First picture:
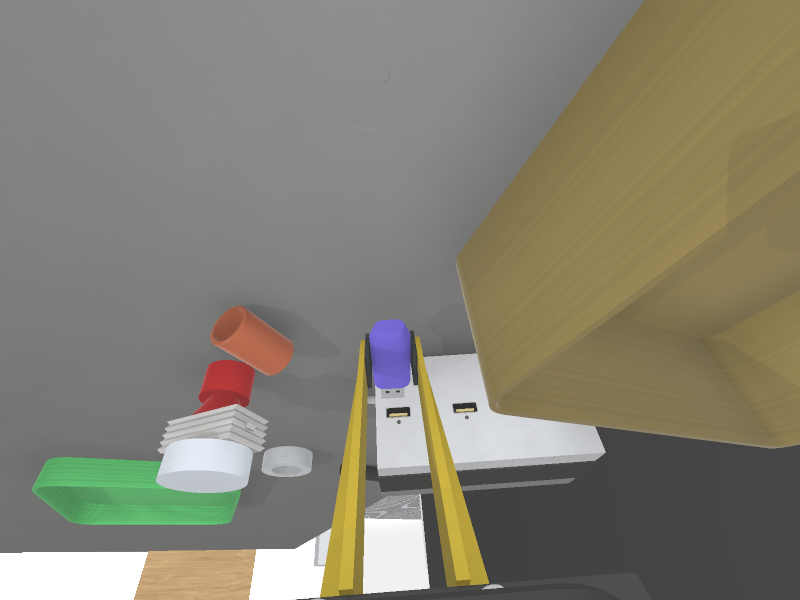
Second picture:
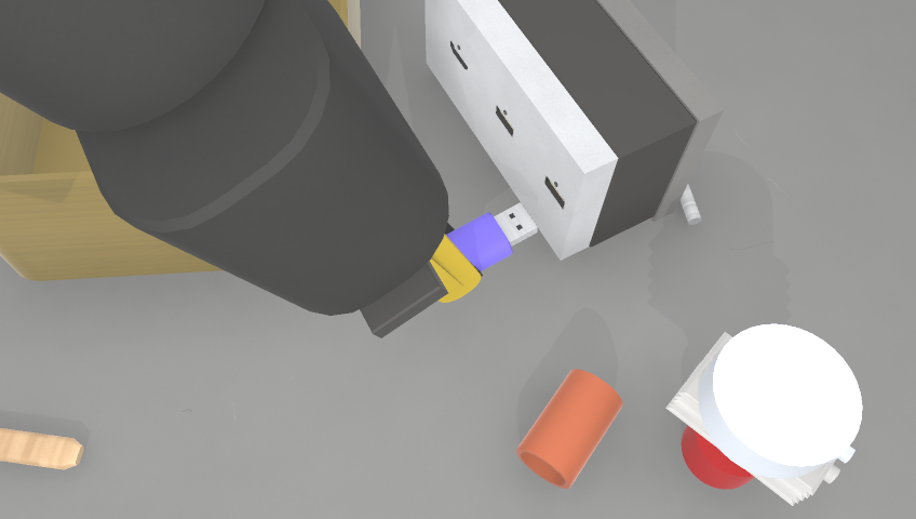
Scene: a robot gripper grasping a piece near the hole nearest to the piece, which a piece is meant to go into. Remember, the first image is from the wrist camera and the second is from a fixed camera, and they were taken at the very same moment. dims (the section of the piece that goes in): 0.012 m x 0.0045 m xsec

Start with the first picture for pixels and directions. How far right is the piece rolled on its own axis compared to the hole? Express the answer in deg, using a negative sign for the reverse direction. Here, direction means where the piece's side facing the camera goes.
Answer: 0

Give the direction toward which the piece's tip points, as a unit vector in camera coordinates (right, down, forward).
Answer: [0.02, 0.75, 0.66]

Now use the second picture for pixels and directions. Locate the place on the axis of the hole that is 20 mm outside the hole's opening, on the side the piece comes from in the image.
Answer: x=507, y=214

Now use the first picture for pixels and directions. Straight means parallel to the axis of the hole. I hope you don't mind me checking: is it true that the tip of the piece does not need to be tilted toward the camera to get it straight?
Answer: Yes

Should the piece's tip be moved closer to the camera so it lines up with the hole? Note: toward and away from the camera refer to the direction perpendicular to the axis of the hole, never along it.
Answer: Yes

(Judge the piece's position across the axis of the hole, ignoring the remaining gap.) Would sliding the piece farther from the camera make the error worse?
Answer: Yes

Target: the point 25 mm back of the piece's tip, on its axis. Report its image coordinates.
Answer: x=391, y=364

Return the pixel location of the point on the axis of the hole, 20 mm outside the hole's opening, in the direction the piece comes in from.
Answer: x=397, y=395

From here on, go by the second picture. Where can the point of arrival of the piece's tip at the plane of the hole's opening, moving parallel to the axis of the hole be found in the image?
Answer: x=556, y=204

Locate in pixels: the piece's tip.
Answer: x=529, y=216

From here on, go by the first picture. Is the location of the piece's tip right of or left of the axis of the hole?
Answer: Left

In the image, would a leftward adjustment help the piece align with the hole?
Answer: No

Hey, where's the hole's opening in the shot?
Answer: x=398, y=412

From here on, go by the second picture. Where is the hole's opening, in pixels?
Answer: x=554, y=192

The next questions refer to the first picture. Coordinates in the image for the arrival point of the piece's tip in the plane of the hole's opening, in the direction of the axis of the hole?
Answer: x=393, y=403

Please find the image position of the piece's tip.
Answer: x=392, y=394

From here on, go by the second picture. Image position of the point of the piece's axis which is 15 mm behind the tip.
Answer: x=493, y=236

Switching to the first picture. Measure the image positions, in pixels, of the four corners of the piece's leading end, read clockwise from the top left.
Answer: x=381, y=391, x=404, y=390, x=404, y=397, x=381, y=398

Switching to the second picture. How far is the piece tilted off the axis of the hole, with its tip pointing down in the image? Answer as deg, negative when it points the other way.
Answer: -3
